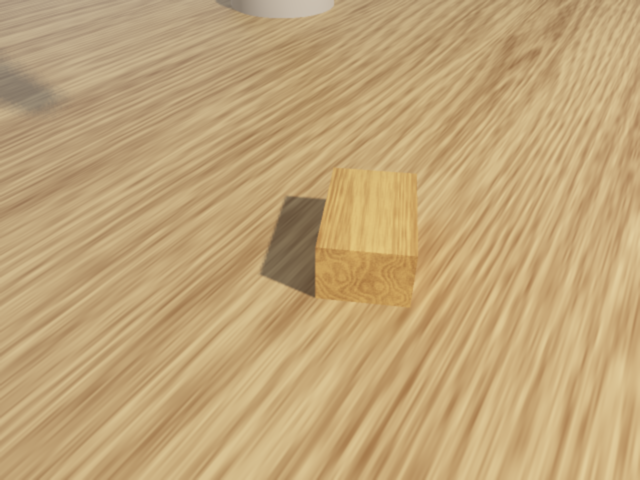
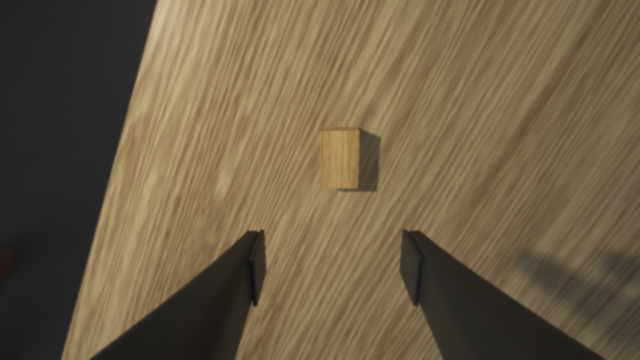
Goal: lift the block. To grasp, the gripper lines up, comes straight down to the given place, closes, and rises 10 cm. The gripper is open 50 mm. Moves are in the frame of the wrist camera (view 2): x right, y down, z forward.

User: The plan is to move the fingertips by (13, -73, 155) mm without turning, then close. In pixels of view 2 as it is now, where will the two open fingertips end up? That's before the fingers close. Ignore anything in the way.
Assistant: (311, 123) and (371, 123)

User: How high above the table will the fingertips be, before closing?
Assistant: 14 mm

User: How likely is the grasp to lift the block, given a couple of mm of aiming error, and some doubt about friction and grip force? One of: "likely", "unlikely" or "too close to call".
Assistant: too close to call

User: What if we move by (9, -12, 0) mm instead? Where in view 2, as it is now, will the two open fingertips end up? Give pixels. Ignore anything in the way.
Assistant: (290, 217) and (425, 217)

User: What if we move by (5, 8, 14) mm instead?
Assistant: (284, 264) and (406, 263)
